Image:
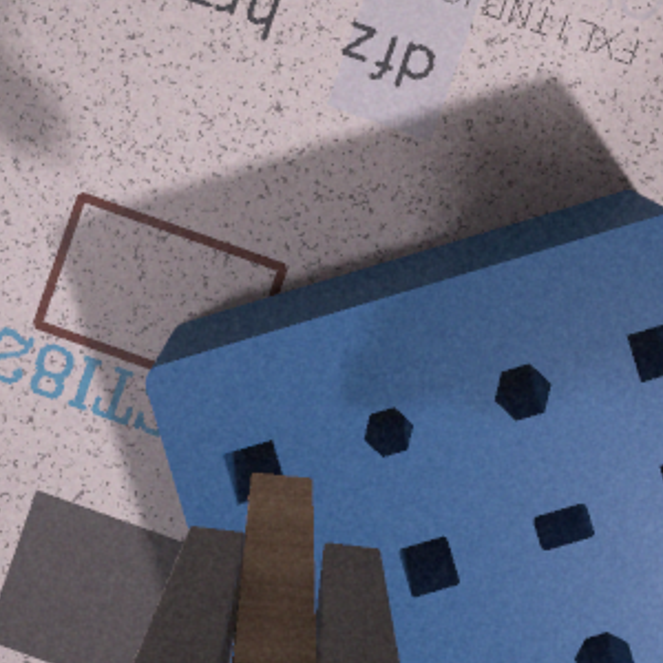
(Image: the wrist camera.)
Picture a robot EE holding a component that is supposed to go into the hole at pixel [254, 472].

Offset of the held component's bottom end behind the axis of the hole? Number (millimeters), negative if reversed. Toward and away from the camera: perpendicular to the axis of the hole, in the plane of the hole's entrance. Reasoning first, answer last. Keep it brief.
Tip at [278, 504], hole at [254, 472]
Gap along the axis ≈ 40.8 mm
Pushed straight in, it lands at [290, 420]
Its miss has a component of 56.9 px toward the viewer
Scale that way ≈ 4.16 px/mm
Offset = 56.9 / 4.16 = 13.7 mm
Final answer: -13.7
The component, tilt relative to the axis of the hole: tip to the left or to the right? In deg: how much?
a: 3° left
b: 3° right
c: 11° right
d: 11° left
a
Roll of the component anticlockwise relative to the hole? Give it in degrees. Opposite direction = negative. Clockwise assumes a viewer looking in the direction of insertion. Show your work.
Across its tip, its midline runs from [248, 501] to [309, 507]
Matched to the hole, that would run from [249, 513] to [308, 495]
So it's rolled about 23° clockwise
Final answer: -23
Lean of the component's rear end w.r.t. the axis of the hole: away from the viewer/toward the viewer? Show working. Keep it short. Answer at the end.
Tip at [278, 504]
30 mm back along its center line: [274, 609]
If it were straight, that would be at [266, 594]
The difference has a component of 13.7 px away from the viewer
At about 6.08 px/mm, that's 13.7 / 6.08 = 2.3 mm
Its rear end leans asin(2.3 / 30) = 4° that way, so its tip points toward the viewer
Final answer: away
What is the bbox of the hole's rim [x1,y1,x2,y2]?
[223, 440, 286, 503]
